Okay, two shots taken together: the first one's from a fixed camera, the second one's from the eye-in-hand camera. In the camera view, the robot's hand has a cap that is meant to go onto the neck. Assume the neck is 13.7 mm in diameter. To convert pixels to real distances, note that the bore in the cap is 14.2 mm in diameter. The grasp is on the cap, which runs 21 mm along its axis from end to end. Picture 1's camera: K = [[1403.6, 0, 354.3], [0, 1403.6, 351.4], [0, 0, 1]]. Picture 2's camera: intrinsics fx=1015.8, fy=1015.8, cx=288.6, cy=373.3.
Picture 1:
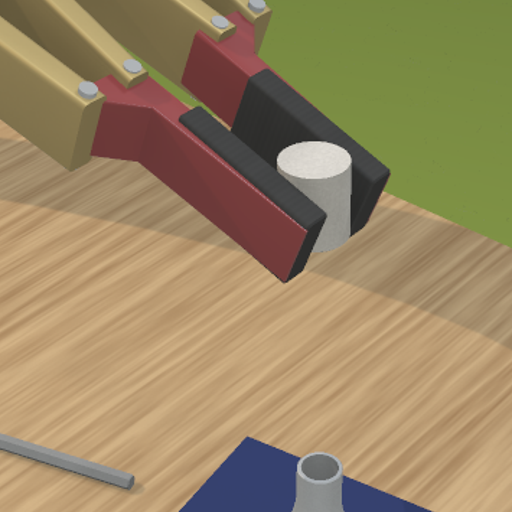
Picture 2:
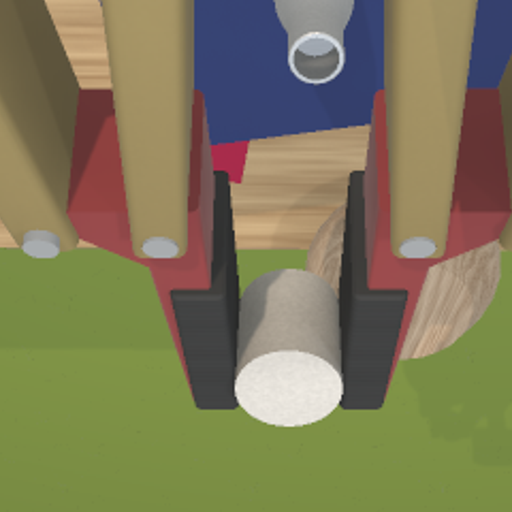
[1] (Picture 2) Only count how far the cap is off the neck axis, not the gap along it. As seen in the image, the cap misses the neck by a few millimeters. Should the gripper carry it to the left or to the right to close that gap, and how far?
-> To the right, 6.6 mm

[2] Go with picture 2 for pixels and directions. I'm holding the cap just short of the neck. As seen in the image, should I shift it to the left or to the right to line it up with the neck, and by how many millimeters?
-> To the right, 6.6 mm

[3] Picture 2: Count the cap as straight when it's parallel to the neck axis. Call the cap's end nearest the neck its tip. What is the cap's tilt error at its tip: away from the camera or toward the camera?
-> The tip is off by 2° away from the camera.

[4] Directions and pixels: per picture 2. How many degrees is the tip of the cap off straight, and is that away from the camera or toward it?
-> 2°, away from the camera
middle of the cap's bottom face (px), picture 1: (314, 233)
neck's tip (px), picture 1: (319, 467)
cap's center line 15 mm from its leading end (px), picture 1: (314, 182)
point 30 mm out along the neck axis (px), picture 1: (322, 390)
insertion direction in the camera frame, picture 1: [-0.04, 0.78, 0.63]
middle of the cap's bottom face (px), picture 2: (289, 306)
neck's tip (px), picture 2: (316, 59)
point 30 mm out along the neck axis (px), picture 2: (318, 129)
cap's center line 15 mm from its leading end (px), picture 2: (288, 363)
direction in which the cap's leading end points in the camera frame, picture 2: [0.00, -0.70, 0.71]
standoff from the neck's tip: 87.1 mm
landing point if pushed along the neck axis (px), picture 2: (289, 60)
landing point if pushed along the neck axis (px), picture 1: (307, 479)
